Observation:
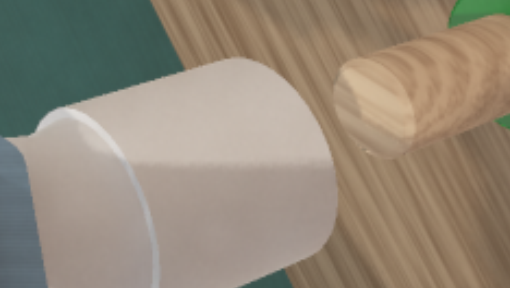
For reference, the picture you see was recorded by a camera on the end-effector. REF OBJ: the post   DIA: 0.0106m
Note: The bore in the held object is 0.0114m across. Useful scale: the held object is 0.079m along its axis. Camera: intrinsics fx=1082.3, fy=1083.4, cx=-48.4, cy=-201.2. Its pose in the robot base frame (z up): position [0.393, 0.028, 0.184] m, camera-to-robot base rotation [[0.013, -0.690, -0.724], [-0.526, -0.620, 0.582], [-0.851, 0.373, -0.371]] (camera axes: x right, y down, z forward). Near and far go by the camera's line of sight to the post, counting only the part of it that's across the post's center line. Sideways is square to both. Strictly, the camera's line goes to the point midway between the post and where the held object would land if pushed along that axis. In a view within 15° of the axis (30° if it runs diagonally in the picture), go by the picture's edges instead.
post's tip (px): (367, 110)
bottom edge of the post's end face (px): (386, 152)
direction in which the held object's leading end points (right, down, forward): [0.87, -0.11, 0.47]
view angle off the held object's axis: 51.0°
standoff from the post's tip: 14 mm
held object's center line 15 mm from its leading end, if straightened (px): (144, 198)
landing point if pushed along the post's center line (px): (356, 122)
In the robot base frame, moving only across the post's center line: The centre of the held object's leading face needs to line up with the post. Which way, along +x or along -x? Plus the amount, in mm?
2 mm +x
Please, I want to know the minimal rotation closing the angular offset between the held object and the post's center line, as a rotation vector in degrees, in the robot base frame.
[0, 0, 0]
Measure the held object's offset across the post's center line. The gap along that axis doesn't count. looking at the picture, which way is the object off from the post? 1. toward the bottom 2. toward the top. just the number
1
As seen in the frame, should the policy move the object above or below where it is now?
Above
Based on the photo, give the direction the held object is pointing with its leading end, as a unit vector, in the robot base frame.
[-0.26, -0.12, -0.96]
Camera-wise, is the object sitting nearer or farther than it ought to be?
farther
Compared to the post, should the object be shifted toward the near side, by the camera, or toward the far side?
Toward the near side, 2 mm.
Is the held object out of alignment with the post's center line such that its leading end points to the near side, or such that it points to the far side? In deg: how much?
0.0°
